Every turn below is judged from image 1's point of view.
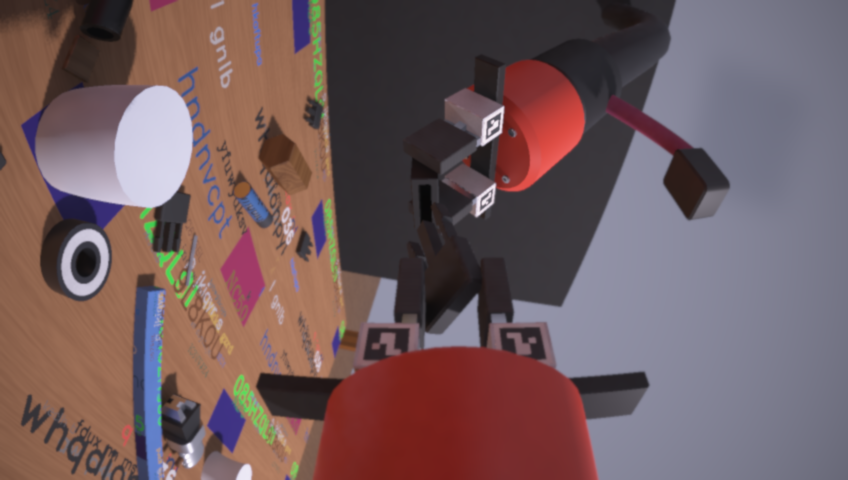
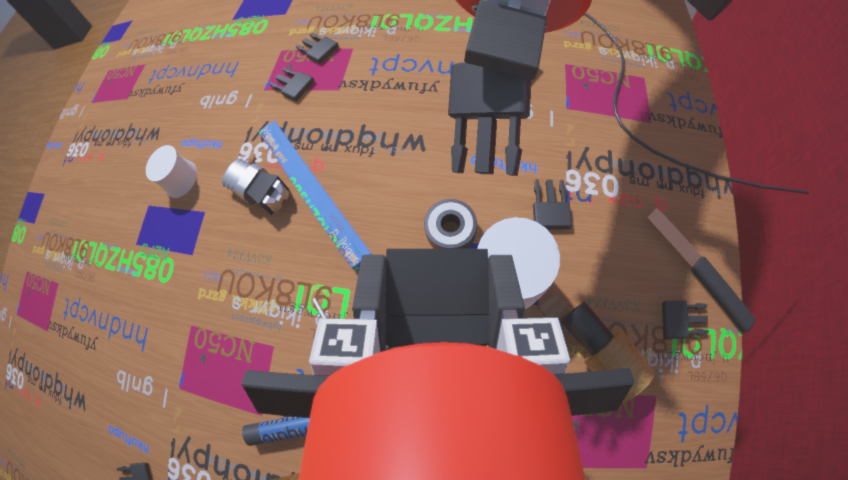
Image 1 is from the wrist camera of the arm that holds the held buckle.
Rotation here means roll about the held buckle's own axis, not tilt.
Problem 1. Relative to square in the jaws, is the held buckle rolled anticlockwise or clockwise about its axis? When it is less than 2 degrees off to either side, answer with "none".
Clockwise
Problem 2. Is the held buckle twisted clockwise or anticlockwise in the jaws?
Clockwise
